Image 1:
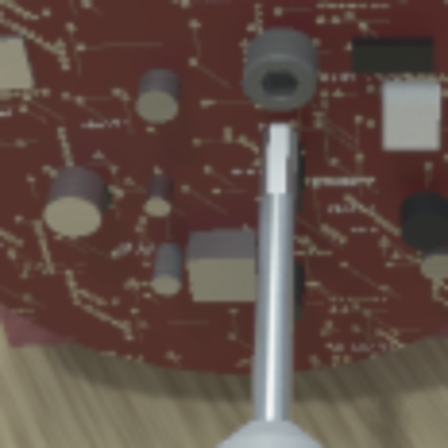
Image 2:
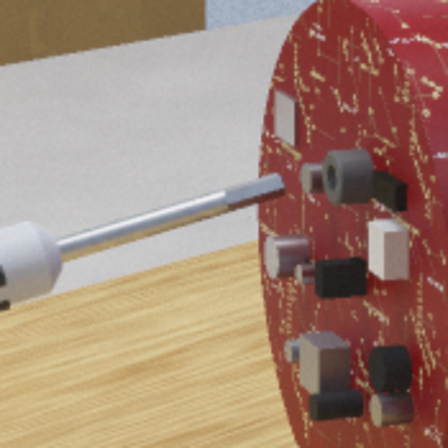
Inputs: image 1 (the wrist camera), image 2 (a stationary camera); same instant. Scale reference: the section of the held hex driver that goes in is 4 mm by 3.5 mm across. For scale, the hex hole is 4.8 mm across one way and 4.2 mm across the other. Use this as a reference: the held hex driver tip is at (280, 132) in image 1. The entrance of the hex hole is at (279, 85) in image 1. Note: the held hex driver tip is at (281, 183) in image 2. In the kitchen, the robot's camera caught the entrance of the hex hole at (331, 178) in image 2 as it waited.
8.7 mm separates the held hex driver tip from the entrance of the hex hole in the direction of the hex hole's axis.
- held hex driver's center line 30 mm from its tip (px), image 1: (272, 359)
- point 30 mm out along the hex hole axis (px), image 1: (265, 261)
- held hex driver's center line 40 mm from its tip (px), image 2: (46, 254)
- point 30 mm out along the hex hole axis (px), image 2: (153, 192)
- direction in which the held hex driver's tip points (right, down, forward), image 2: [0.93, -0.27, 0.25]
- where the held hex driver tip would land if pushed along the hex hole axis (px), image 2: (332, 180)
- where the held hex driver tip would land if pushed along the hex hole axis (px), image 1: (283, 86)

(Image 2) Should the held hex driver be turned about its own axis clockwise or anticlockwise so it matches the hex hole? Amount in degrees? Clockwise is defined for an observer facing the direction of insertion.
Hard to tell from this view: somewhere between 24° clockwise and 4° anticlockwise. I'd look again from closer, or from another side.

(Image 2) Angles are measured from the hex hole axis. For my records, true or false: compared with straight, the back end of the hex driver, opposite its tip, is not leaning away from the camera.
False

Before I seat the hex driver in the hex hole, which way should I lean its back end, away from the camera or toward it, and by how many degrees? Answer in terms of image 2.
Toward the camera, by 3 degrees.

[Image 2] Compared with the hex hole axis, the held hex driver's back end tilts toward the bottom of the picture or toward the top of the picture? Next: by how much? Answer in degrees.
down, 12°

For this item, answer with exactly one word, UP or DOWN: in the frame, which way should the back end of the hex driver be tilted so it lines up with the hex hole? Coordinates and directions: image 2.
UP
